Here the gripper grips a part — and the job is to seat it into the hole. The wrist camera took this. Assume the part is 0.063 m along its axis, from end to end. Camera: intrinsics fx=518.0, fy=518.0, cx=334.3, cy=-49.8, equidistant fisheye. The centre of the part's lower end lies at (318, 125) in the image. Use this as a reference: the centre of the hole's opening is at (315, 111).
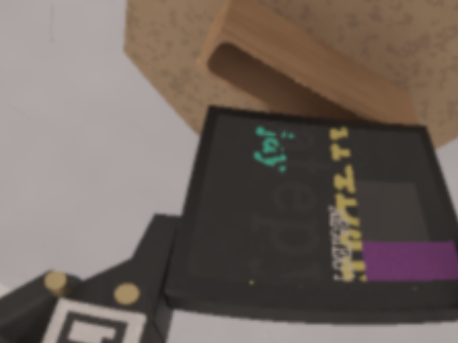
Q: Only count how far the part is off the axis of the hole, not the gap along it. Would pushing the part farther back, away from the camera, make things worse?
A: Yes
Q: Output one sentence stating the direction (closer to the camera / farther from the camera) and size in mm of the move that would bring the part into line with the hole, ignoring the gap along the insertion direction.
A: Move it 3.1 mm closer to the camera.
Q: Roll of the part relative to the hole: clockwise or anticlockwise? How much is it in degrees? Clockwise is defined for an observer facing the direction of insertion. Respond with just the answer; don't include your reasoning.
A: anticlockwise, 26°
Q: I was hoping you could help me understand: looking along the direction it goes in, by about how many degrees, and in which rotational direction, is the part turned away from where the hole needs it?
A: 26° counterclockwise
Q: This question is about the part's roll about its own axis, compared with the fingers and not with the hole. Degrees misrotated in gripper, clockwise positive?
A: +9°
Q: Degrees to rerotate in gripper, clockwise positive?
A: -9°
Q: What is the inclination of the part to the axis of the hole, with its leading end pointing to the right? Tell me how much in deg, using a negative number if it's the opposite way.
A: -1
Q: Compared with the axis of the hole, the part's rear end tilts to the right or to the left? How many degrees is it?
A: right, 1°
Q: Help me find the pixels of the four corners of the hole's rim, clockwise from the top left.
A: (222, 37), (417, 145), (394, 169), (202, 67)
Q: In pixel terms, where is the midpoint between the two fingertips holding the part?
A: (326, 237)
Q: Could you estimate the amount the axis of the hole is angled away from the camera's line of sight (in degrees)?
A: 36°
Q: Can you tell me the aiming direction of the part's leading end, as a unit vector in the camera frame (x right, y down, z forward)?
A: [-0.06, -0.32, 0.95]
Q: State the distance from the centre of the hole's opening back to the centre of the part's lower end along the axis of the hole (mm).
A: 2.5 mm
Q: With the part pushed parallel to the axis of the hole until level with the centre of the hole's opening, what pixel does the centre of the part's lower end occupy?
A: (318, 119)
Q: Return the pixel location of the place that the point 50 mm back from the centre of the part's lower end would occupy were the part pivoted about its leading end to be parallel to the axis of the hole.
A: (322, 267)
